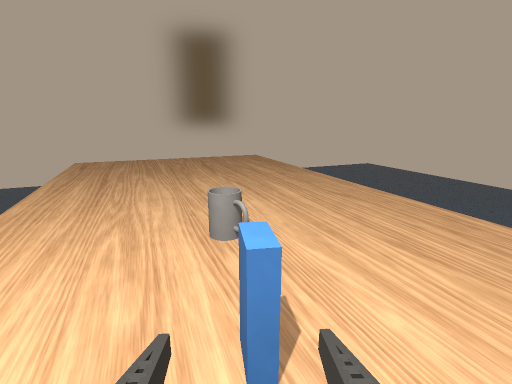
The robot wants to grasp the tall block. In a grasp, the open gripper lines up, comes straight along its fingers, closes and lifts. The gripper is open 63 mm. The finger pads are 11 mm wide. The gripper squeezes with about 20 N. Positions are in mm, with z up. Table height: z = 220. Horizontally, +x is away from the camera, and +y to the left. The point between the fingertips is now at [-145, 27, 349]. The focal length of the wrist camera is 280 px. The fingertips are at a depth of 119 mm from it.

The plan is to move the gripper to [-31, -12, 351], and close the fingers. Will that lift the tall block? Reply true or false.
false

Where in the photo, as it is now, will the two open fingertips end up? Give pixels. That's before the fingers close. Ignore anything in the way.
[259, 233] and [336, 232]

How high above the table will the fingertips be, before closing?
131 mm
